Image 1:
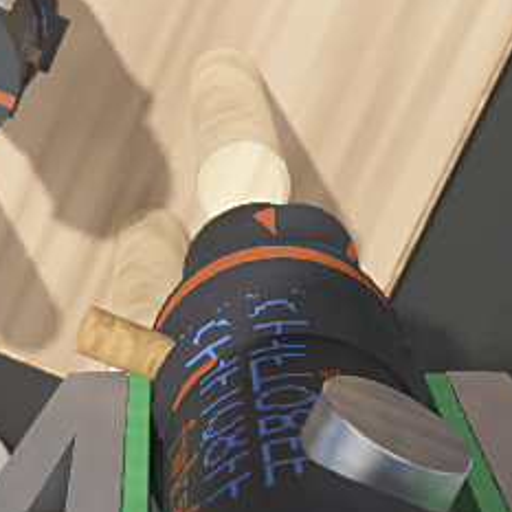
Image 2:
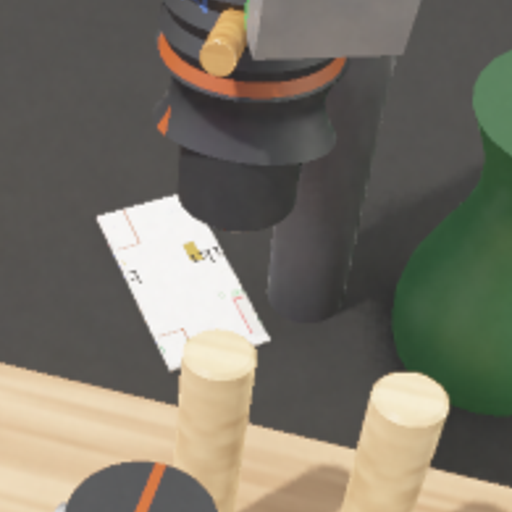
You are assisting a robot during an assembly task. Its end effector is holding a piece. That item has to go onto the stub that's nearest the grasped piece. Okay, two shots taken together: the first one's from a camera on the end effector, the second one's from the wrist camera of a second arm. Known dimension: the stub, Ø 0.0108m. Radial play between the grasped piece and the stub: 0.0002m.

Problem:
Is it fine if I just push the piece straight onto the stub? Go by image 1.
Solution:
Yes. It's lined up and straight, so guide it straight on.
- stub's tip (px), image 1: (244, 188)
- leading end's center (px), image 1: (259, 274)
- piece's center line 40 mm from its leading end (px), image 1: (301, 502)
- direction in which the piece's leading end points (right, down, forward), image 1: [0.00, -0.19, 0.98]
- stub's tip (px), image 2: (219, 350)
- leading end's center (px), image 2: (236, 196)
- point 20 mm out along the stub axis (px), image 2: (231, 235)
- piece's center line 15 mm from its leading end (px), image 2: (247, 86)
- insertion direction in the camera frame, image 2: [-0.02, 0.62, 0.79]
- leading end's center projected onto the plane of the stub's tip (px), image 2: (219, 350)
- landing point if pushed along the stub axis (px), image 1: (244, 188)
